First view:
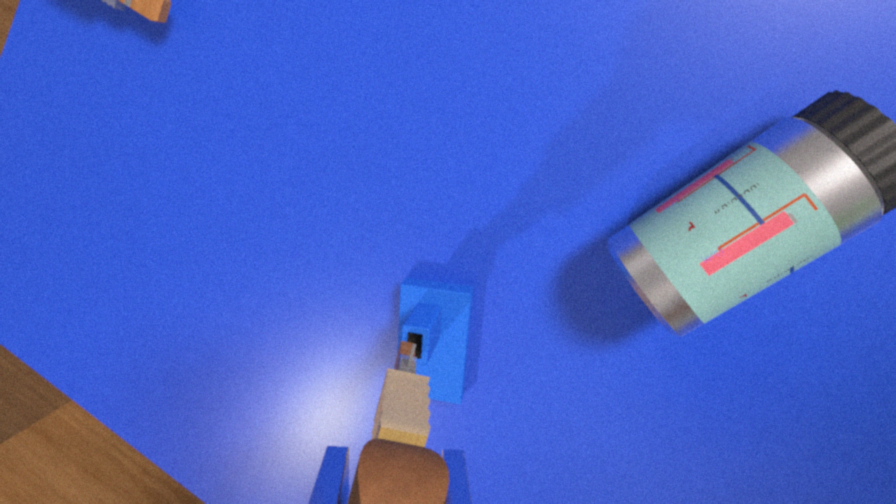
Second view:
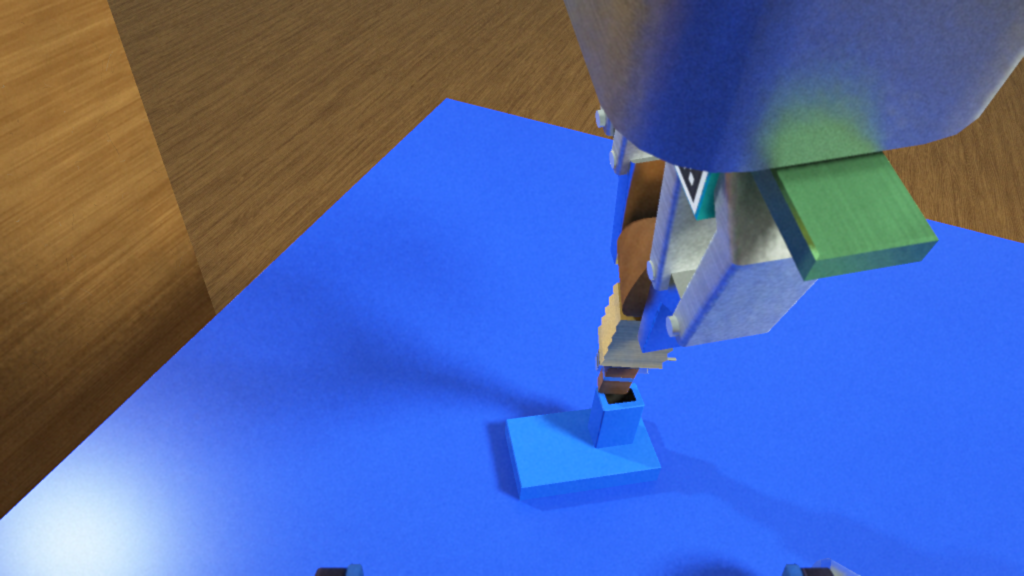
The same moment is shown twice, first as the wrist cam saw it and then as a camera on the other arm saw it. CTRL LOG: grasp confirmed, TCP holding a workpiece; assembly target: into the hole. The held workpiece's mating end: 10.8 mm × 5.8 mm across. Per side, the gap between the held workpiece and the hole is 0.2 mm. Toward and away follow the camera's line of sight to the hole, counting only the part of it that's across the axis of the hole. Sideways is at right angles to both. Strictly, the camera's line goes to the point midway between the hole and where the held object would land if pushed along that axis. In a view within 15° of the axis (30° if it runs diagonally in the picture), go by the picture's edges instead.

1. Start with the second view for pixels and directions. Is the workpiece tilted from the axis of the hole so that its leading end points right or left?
Left
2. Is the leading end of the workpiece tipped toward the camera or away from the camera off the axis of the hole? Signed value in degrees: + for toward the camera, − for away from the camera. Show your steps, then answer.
Leading end at (610, 388)
30 mm back along its center line: (628, 350)
If it were straight, that would be at (623, 333)
The difference has a component of 13.7 px toward the camera
At about 2.11 px/mm, that's 13.7 / 2.11 = 6.5 mm
Its rear end leans asin(6.5 / 30) = 13° that way, so its leading end points away from the camera
Final answer: -13
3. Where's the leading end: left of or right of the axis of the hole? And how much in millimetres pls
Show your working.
Leading end at (610, 388), hole at (620, 396)
Gap along the axis ≈ 0.8 mm
Pushed straight in, it lands at (610, 389)
Its miss has a component of 10.8 px left
Scale that way ≈ 2.72 px/mm
Offset = 10.8 / 2.72 = 4.0 mm
Final answer: Left, 4.0 mm
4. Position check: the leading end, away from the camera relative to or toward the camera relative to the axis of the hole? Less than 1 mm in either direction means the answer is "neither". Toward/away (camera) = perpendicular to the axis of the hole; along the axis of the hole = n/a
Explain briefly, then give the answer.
The second view: leading end at (610, 388), hole at (620, 396)
The first view: leading end at (405, 351), hole at (414, 345)
Let g be the gap along the axis, d the offset away from the second view's camera, and s the offset to the right in the second view
s ≈ -4.0 mm
In the second view it looks 1.9 mm out along the axis: 0.64 g + 0.77 d + 0.01 s = 1.9
In the first view it looks -2.1 mm across the axis (right is positive): -1.0 d + 0.08 s = -2.1
Solving: g = 0.9 mm, d = 1.8 mm
Final answer: Away
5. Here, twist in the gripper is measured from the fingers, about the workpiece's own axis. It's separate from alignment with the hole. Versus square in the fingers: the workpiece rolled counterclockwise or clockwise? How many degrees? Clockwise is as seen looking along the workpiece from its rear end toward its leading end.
Clockwise, 11°
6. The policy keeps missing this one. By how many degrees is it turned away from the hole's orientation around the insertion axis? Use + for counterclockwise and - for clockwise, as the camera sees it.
-11°
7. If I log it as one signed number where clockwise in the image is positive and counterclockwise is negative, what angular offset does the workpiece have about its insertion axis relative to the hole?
11°
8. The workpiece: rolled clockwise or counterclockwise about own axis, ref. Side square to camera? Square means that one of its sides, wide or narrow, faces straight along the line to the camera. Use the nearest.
Counterclockwise
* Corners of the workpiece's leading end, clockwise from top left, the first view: (402, 340), (413, 343), (408, 361), (397, 359)
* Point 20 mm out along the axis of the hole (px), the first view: (400, 371)
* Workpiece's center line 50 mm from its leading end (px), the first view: (398, 434)
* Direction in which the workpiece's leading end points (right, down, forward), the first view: [-0.04, -0.31, 0.95]
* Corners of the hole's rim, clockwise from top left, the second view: (603, 391), (631, 387), (636, 400), (608, 404)
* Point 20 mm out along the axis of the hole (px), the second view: (629, 360)
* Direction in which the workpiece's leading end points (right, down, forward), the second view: [-0.08, 0.55, 0.83]
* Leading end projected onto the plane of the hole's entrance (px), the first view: (405, 350)
